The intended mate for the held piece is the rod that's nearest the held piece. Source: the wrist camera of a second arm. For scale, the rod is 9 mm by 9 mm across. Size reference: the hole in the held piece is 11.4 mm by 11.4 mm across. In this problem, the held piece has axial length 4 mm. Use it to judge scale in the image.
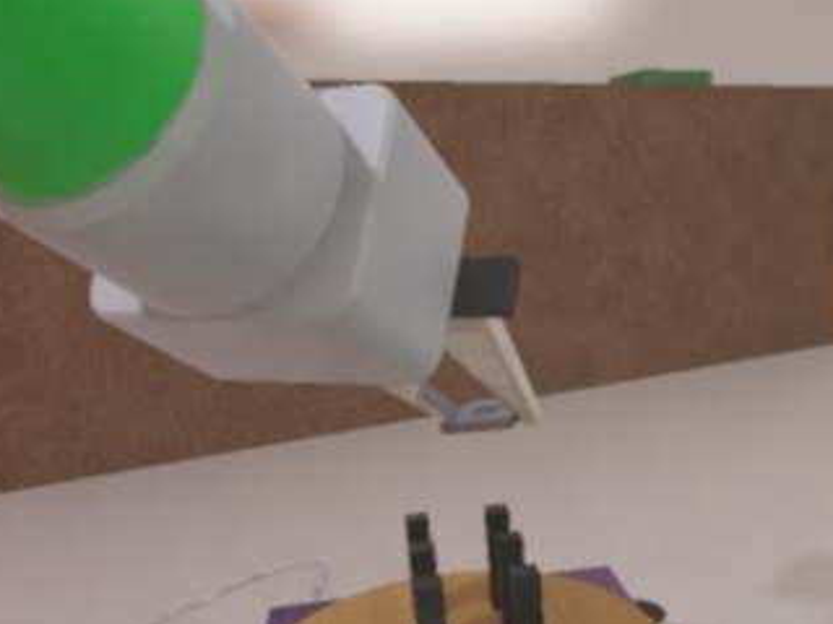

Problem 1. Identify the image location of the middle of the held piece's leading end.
(489, 420)
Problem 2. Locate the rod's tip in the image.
(496, 508)
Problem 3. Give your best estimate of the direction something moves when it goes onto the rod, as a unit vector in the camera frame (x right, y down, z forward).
[0.06, 0.96, 0.26]
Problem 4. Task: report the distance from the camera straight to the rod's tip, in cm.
34.7 cm
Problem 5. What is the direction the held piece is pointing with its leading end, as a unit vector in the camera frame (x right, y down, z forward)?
[0.19, 0.94, 0.27]
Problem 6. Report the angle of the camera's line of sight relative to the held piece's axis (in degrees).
75.8 degrees
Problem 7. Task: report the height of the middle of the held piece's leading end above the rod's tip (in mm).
34.8 mm
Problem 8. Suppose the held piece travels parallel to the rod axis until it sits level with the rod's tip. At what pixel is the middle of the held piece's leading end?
(495, 506)
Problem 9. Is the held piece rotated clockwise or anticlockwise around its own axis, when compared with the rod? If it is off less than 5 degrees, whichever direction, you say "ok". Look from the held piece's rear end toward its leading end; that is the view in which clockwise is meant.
Clockwise
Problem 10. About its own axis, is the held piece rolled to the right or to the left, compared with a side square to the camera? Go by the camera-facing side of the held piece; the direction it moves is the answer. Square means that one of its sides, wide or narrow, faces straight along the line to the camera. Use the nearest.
Left
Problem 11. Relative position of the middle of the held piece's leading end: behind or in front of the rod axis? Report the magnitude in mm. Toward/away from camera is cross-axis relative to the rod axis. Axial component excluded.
Hard to tell from this view: somewhere between 6.0 mm in front and 7.0 mm behind. I'd look again from closer, or from another side.
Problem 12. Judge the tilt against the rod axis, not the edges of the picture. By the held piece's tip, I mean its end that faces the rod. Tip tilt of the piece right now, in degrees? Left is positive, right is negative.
-7.8°
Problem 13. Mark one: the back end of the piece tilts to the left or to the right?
left
